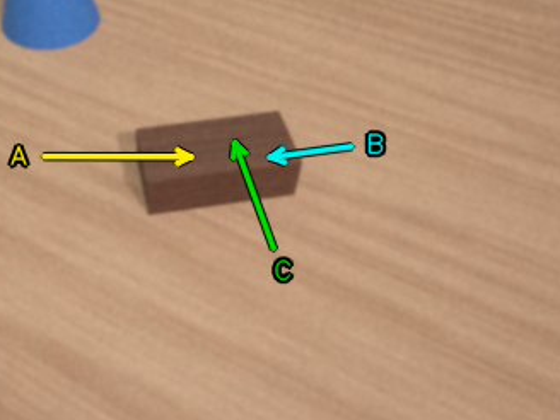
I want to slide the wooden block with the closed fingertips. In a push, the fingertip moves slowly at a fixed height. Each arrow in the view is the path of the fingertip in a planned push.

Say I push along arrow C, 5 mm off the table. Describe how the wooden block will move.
It slides, and turns counterclockwise by about 55° (seen from above).
